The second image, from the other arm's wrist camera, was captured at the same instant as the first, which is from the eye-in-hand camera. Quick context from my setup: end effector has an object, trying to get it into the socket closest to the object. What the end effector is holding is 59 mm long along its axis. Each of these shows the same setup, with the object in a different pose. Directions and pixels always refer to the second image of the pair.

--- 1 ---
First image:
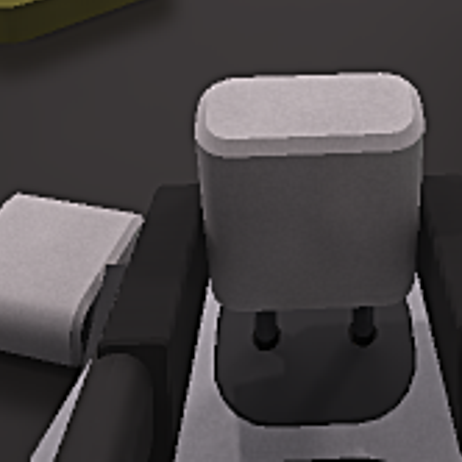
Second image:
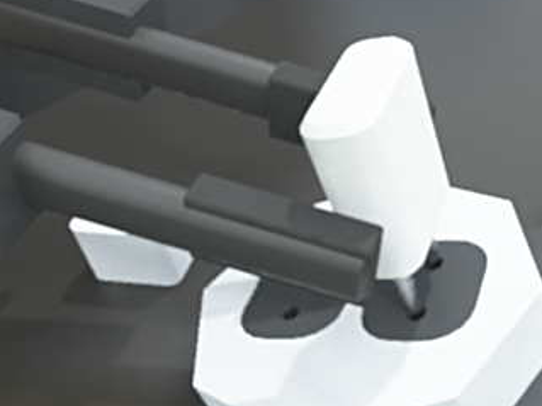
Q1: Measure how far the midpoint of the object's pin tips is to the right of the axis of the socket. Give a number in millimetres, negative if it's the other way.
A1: 0.0
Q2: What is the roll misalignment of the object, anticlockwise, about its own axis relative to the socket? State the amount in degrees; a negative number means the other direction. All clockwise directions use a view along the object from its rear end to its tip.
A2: 0
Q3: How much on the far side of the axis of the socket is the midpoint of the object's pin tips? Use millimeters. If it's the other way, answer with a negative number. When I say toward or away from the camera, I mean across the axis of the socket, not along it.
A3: 0.0
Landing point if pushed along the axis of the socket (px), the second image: [424, 287]

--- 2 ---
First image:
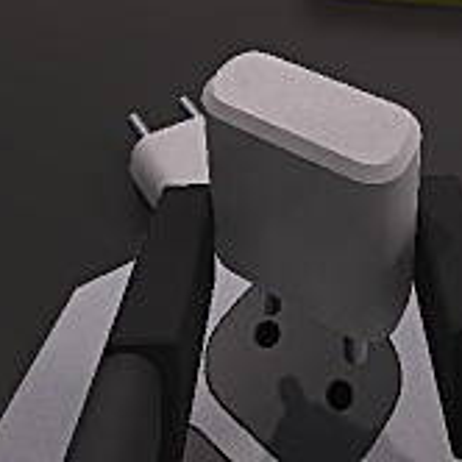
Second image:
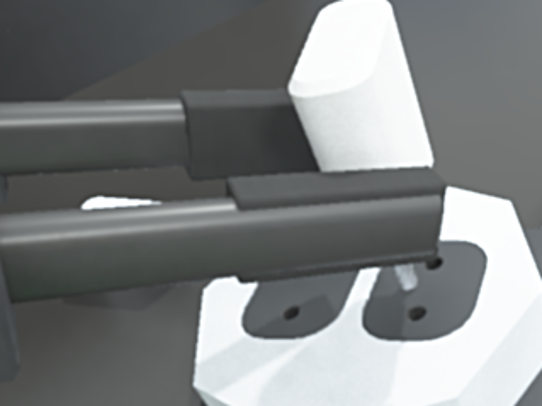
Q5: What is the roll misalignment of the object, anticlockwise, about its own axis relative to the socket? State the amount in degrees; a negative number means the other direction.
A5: 9
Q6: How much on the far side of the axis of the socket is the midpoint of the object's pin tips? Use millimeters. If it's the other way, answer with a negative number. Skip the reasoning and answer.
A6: -2.3
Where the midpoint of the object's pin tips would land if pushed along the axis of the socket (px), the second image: [425, 293]

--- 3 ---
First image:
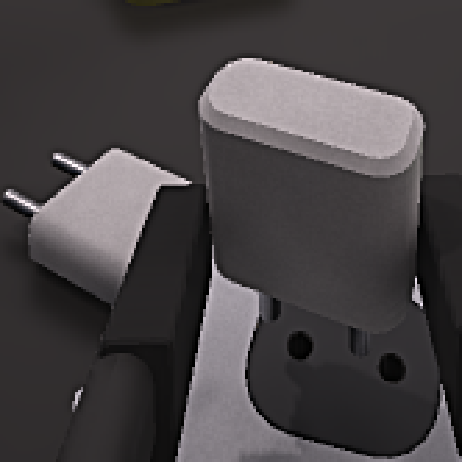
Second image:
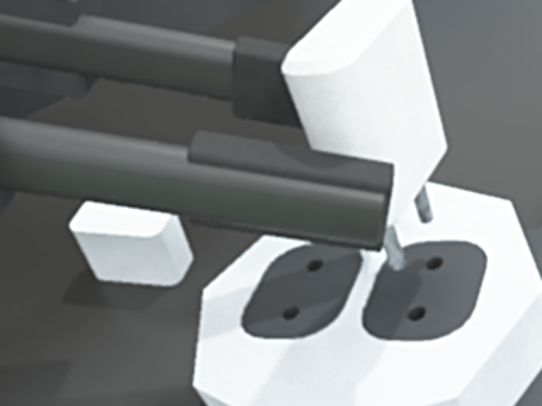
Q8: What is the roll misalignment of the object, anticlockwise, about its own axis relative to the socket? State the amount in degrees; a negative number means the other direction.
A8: -8
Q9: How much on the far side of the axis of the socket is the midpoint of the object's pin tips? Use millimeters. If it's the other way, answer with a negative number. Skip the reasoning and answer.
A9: 6.5
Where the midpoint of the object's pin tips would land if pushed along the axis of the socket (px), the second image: [422, 271]

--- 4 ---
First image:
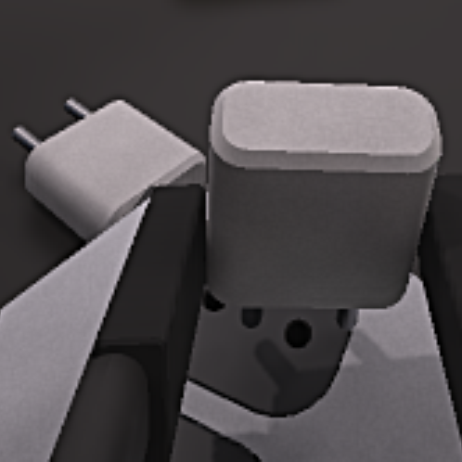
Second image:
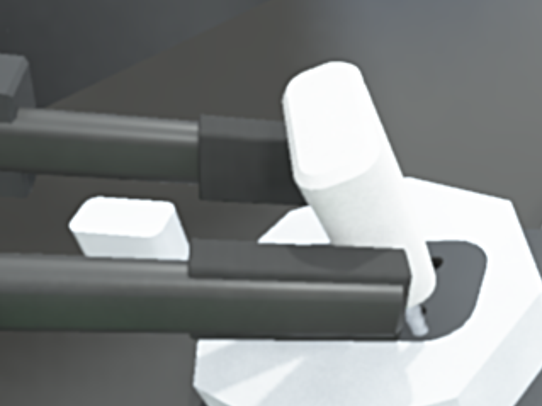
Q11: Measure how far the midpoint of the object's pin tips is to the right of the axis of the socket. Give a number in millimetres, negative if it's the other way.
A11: -4.0
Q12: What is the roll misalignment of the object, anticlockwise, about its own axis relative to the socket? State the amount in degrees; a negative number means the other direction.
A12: 25
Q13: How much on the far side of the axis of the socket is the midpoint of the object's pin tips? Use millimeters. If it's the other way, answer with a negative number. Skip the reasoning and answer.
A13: -8.8
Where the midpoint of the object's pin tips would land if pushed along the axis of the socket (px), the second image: [417, 313]

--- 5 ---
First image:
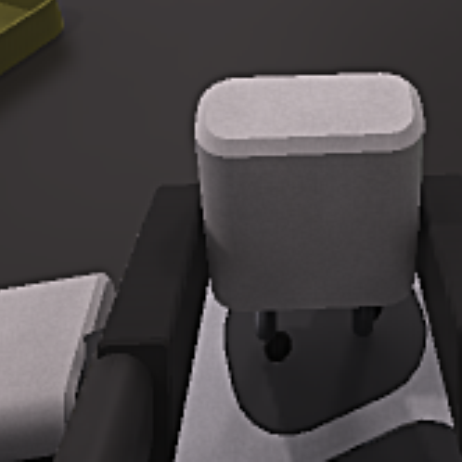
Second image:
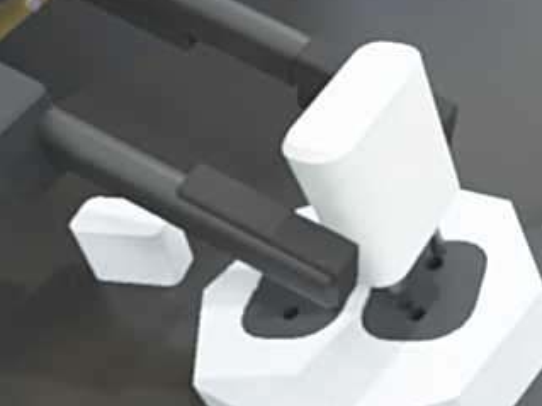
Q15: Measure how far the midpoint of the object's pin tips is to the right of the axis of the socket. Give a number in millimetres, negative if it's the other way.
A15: 0.5
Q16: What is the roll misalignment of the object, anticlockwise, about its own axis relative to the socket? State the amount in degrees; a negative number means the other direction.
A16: -16
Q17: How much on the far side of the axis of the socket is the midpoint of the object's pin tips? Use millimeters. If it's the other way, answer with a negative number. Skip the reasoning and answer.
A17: 1.9
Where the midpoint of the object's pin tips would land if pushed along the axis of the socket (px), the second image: [425, 282]
